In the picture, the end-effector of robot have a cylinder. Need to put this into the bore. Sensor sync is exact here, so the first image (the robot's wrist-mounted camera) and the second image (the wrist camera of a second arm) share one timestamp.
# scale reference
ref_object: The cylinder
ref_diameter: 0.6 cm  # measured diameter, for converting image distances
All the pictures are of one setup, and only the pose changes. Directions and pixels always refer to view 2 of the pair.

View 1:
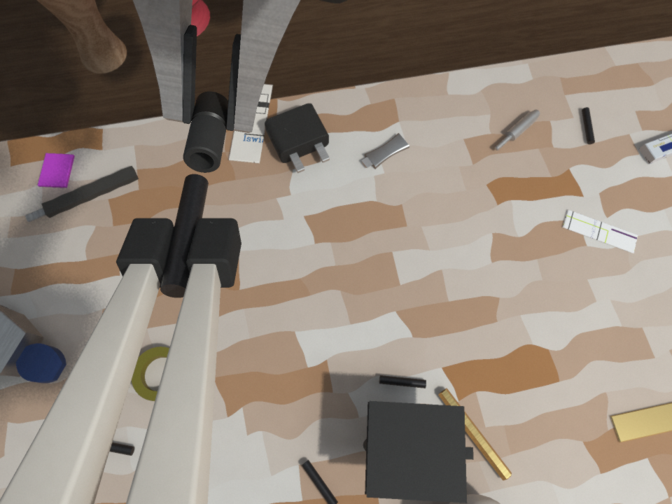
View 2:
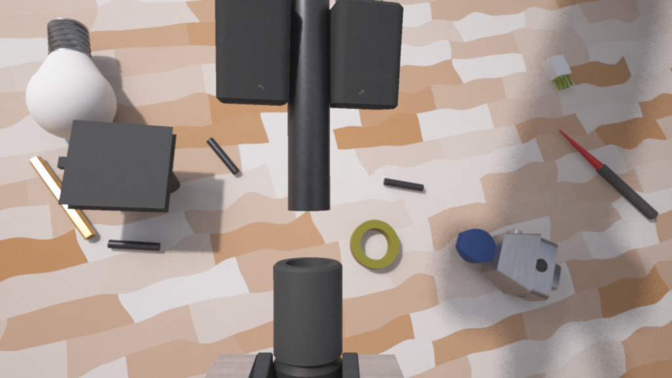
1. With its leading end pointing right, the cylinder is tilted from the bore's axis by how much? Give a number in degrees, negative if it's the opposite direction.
0

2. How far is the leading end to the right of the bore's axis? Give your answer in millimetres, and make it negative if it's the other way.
0.2
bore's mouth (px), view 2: x=308, y=262
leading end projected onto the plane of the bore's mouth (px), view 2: x=309, y=262

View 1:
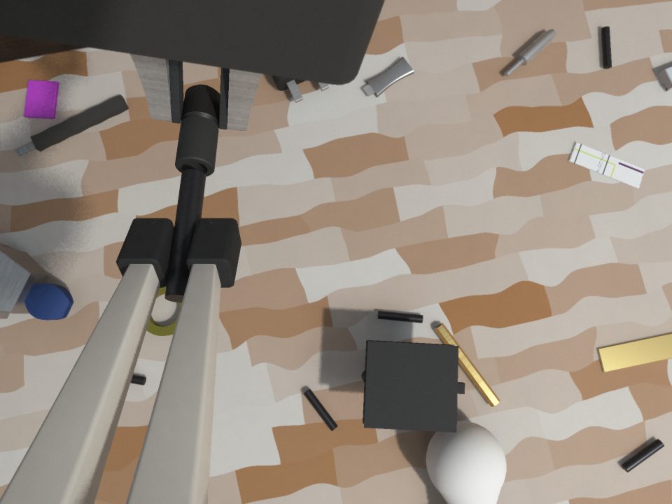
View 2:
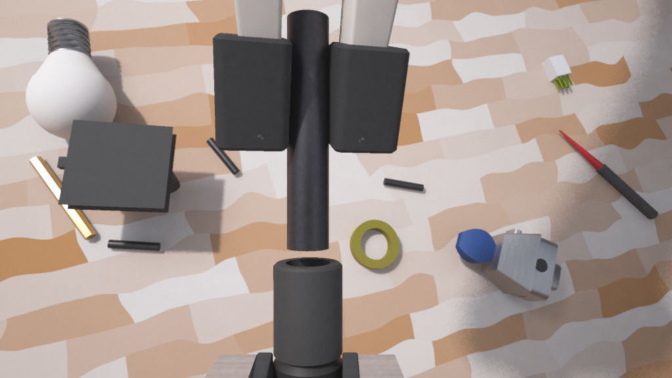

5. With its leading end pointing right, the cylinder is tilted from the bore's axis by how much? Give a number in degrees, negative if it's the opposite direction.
0

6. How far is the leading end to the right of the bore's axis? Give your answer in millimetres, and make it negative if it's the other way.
0.0
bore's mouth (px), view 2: x=308, y=262
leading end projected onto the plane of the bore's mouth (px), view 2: x=308, y=262

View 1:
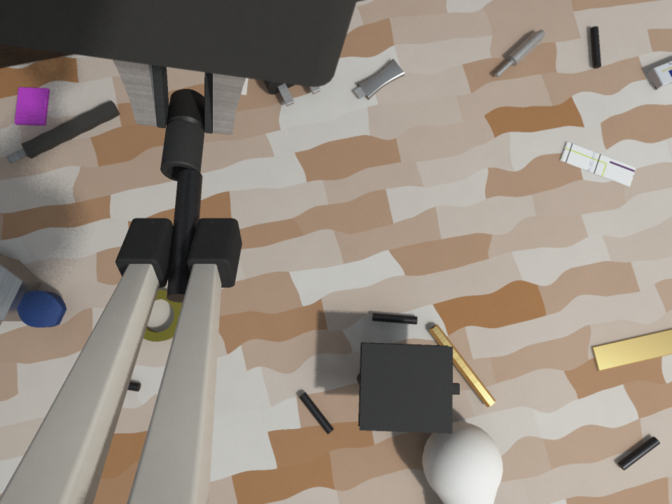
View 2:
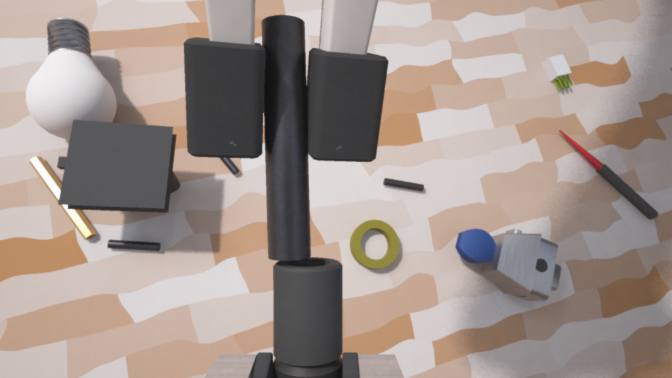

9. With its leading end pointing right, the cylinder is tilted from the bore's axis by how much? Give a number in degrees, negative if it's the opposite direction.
2

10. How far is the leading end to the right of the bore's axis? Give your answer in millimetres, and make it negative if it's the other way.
-2.6
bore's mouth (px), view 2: x=308, y=262
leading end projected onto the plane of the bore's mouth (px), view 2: x=289, y=263

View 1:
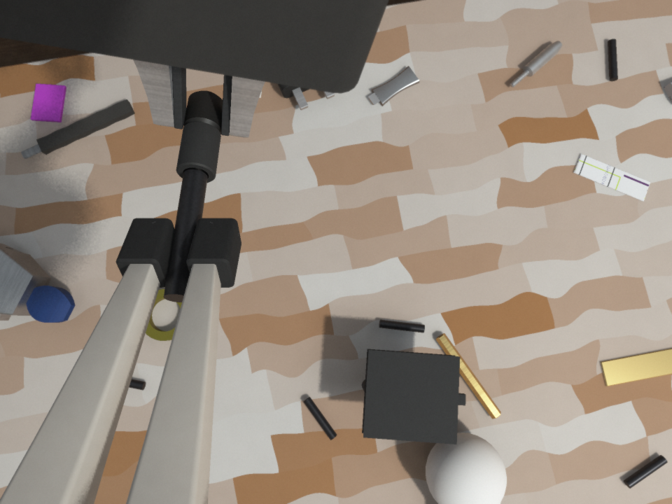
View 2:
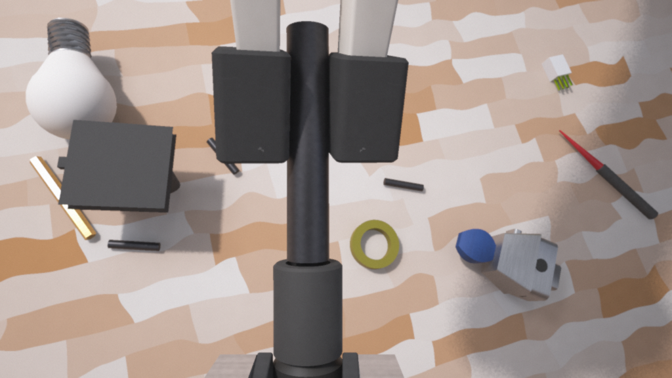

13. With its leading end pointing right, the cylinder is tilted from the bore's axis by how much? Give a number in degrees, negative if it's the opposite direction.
0

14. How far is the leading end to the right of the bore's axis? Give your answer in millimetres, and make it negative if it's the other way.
0.0
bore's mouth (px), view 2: x=308, y=262
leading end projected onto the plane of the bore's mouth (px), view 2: x=308, y=262
